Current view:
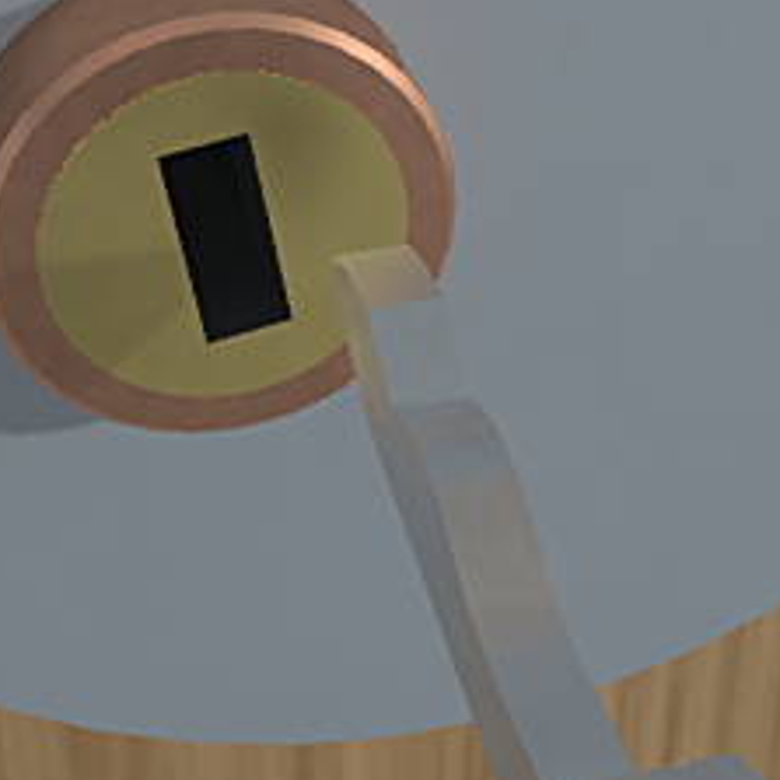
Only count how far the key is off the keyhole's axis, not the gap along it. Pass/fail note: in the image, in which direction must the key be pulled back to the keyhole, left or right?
Left
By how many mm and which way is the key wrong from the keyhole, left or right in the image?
4 mm right
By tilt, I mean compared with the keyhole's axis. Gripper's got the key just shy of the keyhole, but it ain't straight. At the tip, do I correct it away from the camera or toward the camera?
Toward
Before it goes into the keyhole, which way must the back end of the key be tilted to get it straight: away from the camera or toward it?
The back end must be tilted 3° away from the camera.
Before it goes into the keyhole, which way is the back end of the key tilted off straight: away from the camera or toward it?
The back end is tilted 3° toward the camera.
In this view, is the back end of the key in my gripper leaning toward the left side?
Yes
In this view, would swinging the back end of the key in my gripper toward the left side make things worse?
Yes
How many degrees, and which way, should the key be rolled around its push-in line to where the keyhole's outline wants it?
4° counterclockwise.
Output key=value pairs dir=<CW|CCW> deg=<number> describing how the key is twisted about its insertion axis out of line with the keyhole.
dir=CW deg=4
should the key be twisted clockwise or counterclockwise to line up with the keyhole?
counterclockwise
